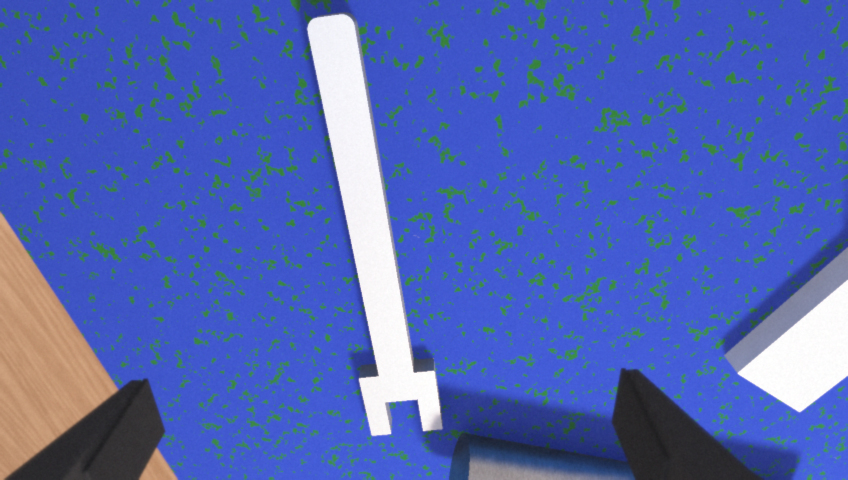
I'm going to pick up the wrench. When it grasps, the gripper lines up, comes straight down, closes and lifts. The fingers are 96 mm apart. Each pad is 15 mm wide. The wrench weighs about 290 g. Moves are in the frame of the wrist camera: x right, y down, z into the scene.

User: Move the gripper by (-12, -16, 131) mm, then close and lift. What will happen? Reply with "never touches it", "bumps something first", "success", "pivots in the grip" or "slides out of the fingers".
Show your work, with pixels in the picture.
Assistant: Open fingertips: (273, 281) and (486, 276)
Their height above the table: 4 mm
Way in: clear.
The fingers overlap it by 6 mm from their tips.
Width at the pads: 17 mm
Once gripped, the pads press on it head-on.
Weight: about 290 g
Center of mass: (379, 276), 2 mm horizontally from the middle of where it's gripped
The pads can hold that.
Answer: success

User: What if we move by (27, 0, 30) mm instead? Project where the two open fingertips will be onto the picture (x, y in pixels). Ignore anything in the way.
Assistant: (313, 370) and (676, 362)

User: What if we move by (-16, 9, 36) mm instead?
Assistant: (162, 397) and (510, 390)

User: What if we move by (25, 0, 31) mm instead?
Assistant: (306, 370) and (667, 362)
